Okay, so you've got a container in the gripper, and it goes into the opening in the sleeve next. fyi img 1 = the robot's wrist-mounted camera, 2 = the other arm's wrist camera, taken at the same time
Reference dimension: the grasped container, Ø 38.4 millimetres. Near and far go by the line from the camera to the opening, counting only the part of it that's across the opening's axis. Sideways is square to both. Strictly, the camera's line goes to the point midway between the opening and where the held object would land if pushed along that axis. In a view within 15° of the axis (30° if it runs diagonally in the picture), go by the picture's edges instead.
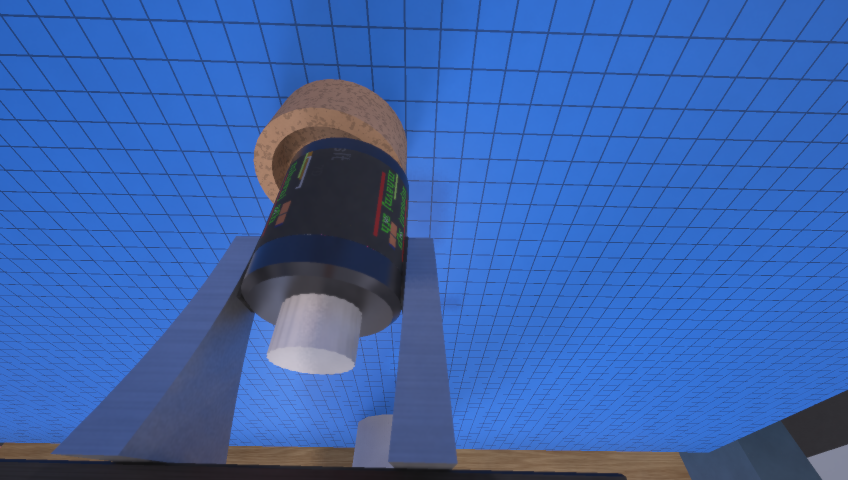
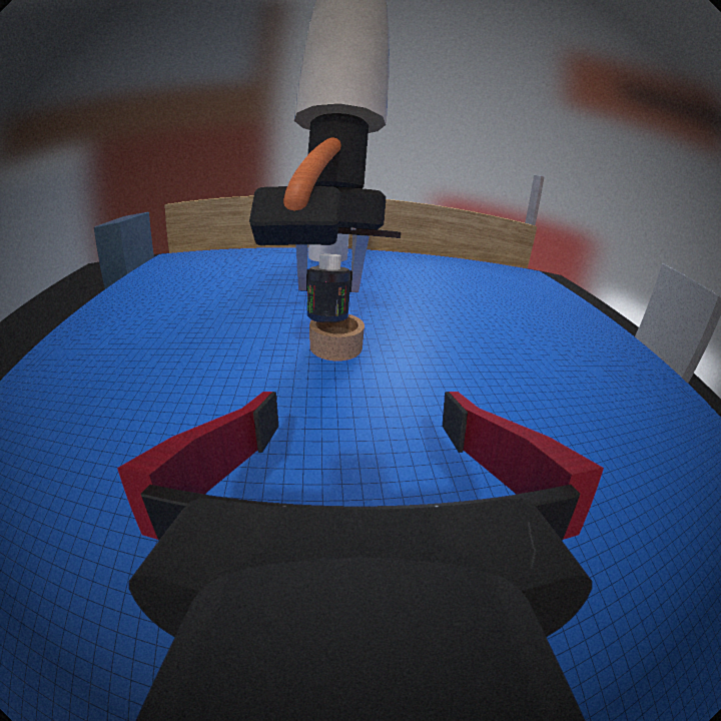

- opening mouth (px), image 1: (331, 180)
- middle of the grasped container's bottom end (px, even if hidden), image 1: (351, 183)
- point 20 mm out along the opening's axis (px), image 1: (318, 216)
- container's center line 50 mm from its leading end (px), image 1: (319, 327)
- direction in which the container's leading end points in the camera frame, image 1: [0.02, -0.79, 0.61]
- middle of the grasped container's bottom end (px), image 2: (327, 317)
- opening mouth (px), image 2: (337, 323)
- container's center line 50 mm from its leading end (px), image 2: (329, 263)
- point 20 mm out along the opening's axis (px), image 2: (338, 304)
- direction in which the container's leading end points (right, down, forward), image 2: [-0.07, 0.91, 0.42]
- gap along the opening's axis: 9 mm
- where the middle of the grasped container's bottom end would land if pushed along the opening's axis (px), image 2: (327, 326)
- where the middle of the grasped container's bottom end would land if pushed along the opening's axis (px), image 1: (355, 168)

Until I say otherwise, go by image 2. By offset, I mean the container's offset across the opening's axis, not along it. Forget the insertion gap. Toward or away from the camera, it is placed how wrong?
Too much toward the camera

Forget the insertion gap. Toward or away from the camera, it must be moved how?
Away from the camera

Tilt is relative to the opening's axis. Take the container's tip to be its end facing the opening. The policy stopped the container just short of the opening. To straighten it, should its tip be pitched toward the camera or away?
Its tip should be pitched away from the camera.

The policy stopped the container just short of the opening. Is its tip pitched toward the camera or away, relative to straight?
Its tip is pitched toward the camera.

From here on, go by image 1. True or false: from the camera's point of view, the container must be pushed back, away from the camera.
True

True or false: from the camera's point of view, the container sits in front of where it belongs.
True

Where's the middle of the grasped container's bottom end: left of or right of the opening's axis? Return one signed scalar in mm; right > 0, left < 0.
+7

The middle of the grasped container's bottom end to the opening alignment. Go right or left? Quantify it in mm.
left, 7 mm
